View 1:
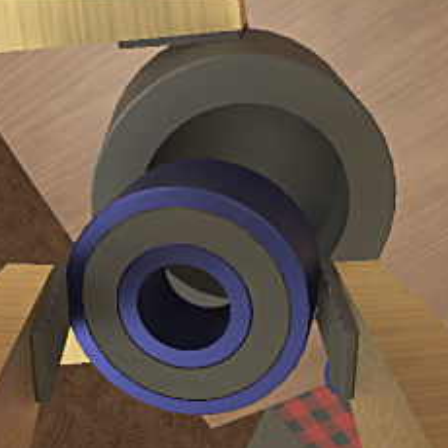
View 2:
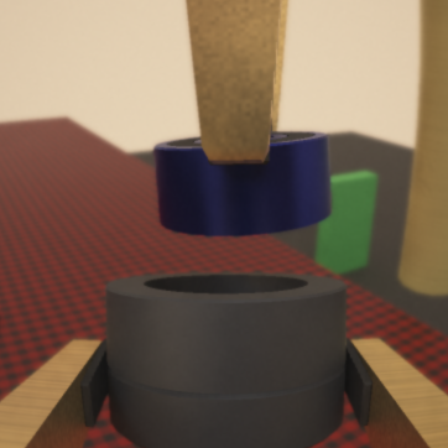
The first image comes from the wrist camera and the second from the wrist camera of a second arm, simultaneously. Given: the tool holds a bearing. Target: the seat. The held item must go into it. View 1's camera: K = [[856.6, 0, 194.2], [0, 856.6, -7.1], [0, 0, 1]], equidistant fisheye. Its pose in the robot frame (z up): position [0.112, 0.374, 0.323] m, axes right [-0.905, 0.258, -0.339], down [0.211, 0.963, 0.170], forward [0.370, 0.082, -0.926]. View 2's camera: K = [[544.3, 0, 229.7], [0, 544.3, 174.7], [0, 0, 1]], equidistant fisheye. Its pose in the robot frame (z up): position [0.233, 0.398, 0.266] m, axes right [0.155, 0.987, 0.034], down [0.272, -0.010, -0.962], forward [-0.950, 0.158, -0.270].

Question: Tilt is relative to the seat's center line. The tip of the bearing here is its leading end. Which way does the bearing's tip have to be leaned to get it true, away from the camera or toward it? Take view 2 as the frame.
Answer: Toward
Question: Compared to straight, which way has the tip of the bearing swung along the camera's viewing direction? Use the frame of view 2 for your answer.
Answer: Away from the camera
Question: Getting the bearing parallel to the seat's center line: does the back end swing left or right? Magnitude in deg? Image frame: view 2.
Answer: Right, 3.5°
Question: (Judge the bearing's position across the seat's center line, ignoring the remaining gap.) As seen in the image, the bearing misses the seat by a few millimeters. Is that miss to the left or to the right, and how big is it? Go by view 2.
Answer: To the right, 3.2 mm
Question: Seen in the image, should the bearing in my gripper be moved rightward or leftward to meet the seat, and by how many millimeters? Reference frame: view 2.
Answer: Leftward, 3.2 mm
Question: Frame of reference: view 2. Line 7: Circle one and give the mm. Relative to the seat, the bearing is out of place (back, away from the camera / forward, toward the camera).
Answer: Forward, toward the camera, 5.5 mm
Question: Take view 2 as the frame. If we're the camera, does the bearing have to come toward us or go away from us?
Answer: away from us
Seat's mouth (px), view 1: (245, 205)
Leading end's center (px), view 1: (207, 267)
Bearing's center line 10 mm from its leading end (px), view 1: (187, 300)
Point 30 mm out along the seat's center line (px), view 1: (264, 309)
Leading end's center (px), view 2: (245, 214)
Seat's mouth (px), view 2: (226, 282)
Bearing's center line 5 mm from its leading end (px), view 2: (243, 183)
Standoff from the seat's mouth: 11.5 mm
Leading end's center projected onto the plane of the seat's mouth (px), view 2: (245, 286)
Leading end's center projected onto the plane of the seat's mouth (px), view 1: (205, 232)
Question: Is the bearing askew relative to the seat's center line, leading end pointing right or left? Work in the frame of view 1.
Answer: Right
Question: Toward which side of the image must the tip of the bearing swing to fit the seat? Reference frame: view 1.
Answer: Left
